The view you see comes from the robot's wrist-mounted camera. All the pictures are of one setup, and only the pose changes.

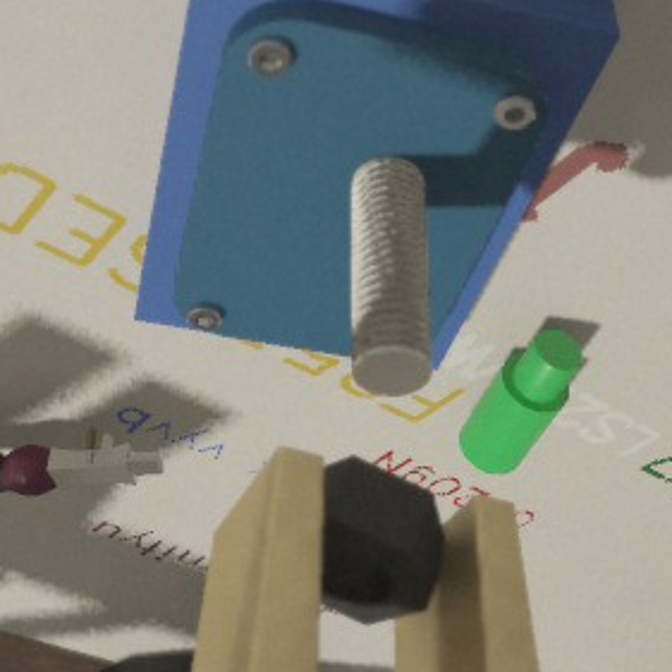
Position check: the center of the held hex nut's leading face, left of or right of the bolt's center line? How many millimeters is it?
left, 2.4 mm
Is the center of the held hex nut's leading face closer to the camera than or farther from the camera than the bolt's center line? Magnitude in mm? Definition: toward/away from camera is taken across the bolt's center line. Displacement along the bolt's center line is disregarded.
farther, 0.1 mm
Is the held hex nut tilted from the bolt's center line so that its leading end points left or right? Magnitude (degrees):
right, 19°
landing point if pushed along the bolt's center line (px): [371, 375]
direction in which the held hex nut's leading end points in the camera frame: [0.33, -0.67, 0.67]

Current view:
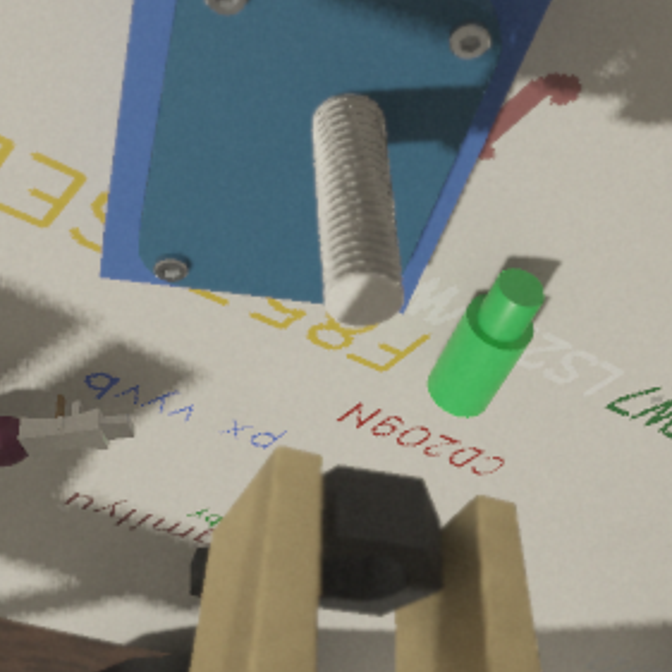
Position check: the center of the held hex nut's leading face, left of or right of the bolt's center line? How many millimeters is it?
left, 2.5 mm
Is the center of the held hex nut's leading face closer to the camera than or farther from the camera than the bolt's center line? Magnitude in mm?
farther, 2.8 mm
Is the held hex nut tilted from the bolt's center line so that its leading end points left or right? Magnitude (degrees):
right, 4°
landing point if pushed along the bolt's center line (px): [345, 319]
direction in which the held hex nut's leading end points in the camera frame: [0.01, -0.79, 0.62]

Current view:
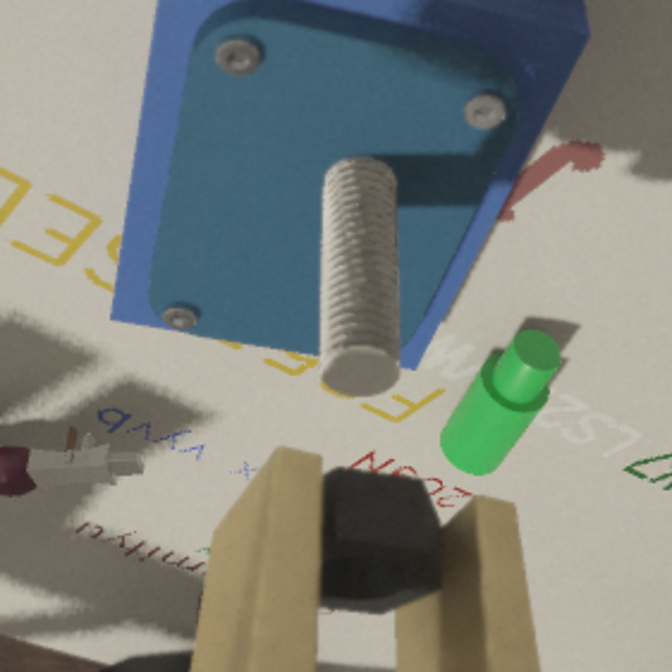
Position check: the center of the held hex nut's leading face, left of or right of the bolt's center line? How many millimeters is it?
0.0 mm
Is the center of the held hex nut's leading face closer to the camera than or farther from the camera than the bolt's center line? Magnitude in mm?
0.0 mm
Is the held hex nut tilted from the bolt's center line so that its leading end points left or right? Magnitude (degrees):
0°
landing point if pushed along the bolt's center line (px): [360, 375]
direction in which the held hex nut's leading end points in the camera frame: [0.00, -0.80, 0.60]

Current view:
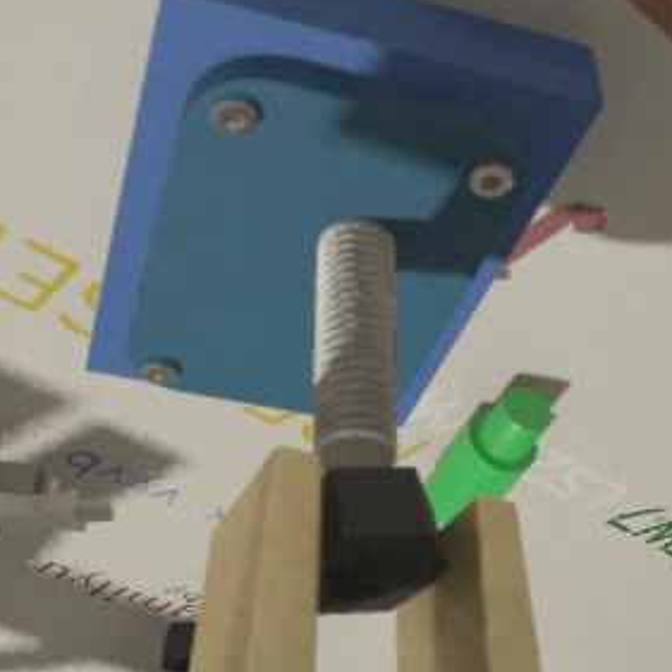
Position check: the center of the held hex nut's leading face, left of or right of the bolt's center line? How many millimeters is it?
left, 0.1 mm
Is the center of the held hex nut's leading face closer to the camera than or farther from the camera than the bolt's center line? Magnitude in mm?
closer, 0.1 mm
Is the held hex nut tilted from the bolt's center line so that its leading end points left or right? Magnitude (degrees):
left, 11°
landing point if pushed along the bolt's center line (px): [354, 458]
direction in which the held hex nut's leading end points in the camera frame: [-0.19, -0.76, 0.62]
